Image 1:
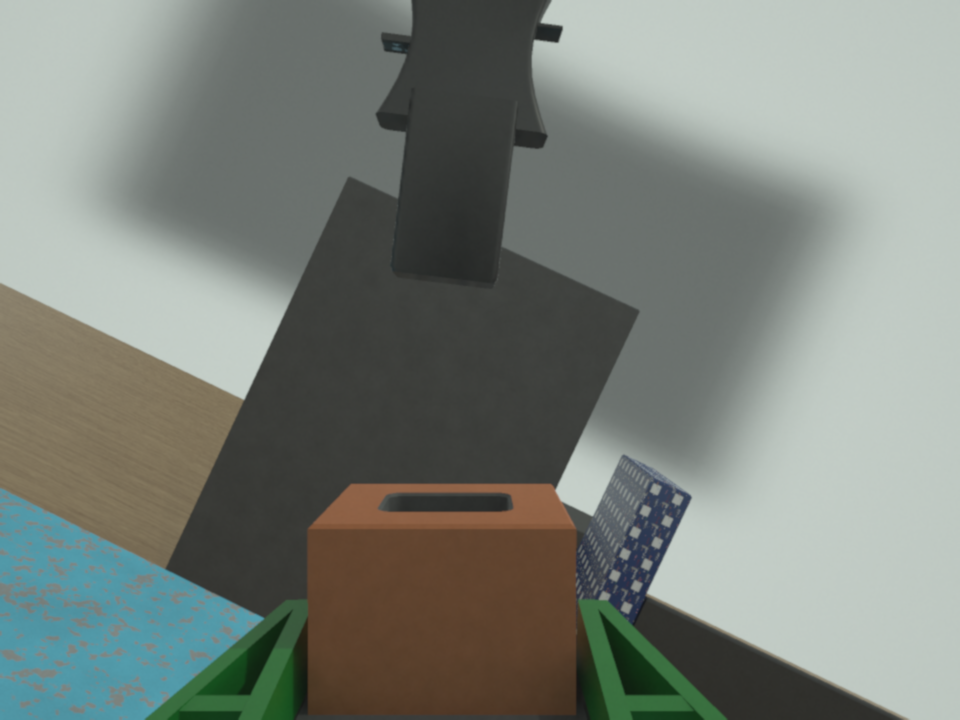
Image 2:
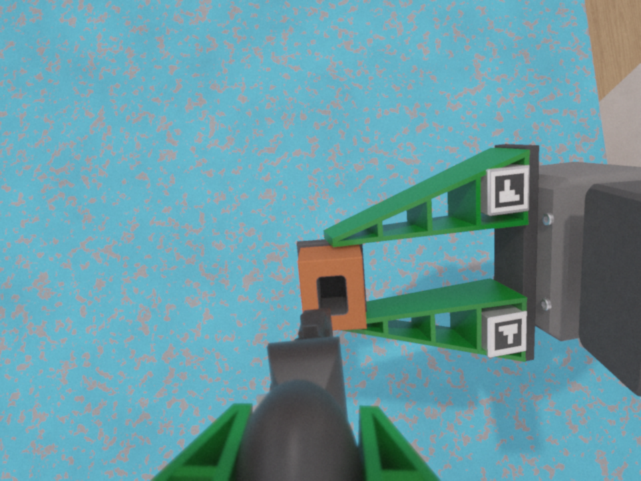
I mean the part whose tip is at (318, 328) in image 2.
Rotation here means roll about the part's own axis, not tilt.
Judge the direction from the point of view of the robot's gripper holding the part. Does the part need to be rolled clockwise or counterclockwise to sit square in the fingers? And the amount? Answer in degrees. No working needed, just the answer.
7 degrees clockwise
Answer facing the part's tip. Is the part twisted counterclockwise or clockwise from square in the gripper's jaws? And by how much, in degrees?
7 degrees clockwise
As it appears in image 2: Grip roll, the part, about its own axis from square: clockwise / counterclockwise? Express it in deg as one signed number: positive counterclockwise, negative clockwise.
7
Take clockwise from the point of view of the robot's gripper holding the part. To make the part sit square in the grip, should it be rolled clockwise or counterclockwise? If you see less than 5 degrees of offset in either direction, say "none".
clockwise
